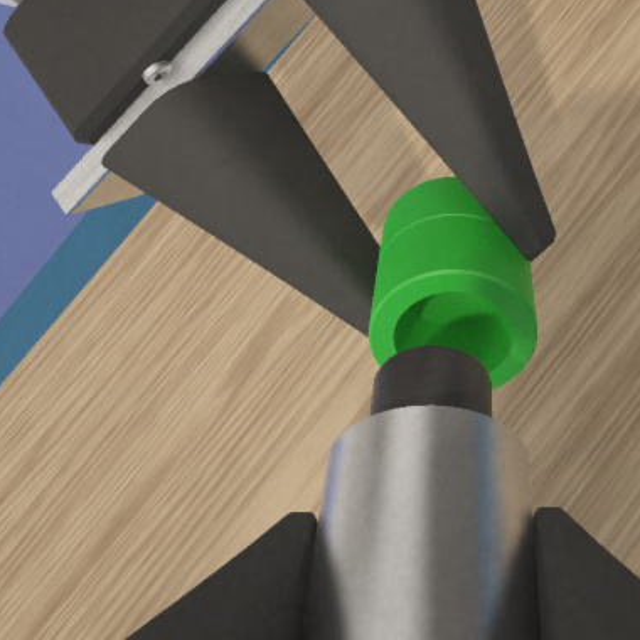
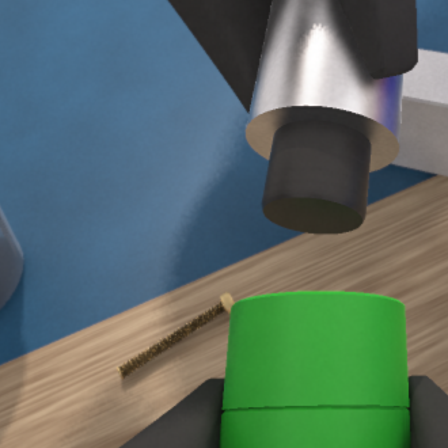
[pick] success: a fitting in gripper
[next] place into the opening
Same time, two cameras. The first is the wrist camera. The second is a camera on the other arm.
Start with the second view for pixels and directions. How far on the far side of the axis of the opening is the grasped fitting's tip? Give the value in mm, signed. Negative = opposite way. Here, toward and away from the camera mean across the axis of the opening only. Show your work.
The second view: tip at [312, 216], opening at [318, 306]
The first view: tip at [432, 381], opening at [453, 338]
Let g be the gap along the axis, d the offset away from the second view's camera, and s the offset to the right in the second view
s ≈ -1.2 mm
In the second view it looks 12.1 mm out along the axis: 0.99 g - 0.15 d = 12.1
In the first view it looks -2.6 mm across the axis (right is positive): 0.76 d - 0.65 s = -2.6
Solving: g = 11.5 mm, d = -4.4 mm
So: -4.4
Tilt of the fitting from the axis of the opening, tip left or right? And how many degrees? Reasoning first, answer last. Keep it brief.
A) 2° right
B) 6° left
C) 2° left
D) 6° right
Tip at [312, 216]
30 mm back along its center line: [334, 48]
If it were straight, that would be at [317, 40]
The difference has a component of 17.2 px right
At about 5.8 px/mm, that's 17.2 / 5.8 = 3.0 mm
Its back end leans asin(3.0 / 30) = 6° that way, so its tip points left
So: B
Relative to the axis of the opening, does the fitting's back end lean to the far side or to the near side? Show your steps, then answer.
Tip at [312, 216]
30 mm back along its center line: [334, 48]
If it were straight, that would be at [317, 40]
The difference has a component of 6.6 px to the far side
At about 2.84 px/mm, that's 6.6 / 2.84 = 2.3 mm
Its back end leans asin(2.3 / 30) = 4° that way, so its tip points to the near side
So: far side
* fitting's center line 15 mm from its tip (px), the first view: [427, 493]
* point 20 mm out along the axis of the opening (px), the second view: [321, 171]
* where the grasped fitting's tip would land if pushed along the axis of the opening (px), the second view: [310, 301]
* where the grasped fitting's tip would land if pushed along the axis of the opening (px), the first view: [435, 318]
